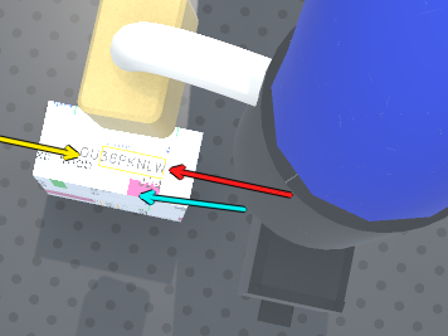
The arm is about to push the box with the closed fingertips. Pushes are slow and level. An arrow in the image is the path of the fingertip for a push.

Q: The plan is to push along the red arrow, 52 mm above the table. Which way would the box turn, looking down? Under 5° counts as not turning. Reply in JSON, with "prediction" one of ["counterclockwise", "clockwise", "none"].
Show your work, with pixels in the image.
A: The push goes from (290, 195) to (172, 170).
In the image, it goes mostly left.
The center of mass is at (119, 166). Projected to the push's height, it's at (119, 160).
The push's line passes through the center of mass.
Pushing left, through the center of mass, slides it with almost no turn.
Answer: {"prediction": "none"}
